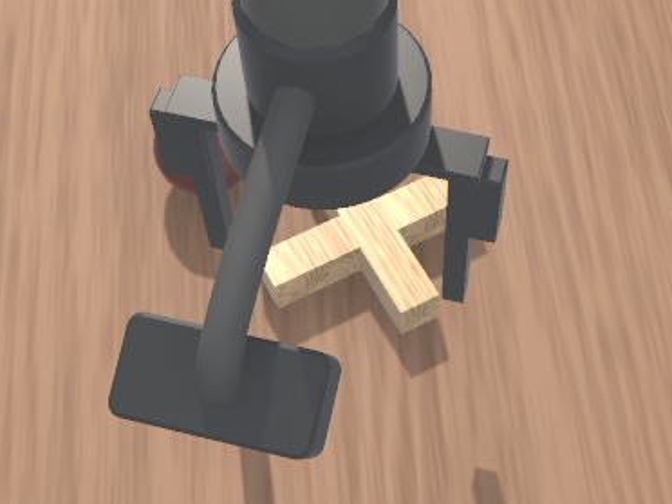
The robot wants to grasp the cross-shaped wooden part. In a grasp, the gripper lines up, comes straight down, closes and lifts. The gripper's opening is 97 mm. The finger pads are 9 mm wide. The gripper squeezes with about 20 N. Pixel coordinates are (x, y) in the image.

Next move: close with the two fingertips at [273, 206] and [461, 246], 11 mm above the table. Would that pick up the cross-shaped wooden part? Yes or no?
Yes
